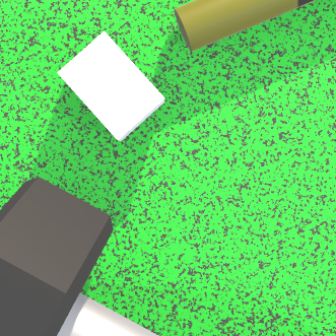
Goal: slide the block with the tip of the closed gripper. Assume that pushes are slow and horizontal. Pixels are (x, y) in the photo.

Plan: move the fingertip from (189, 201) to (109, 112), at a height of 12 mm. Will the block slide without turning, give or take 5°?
No.
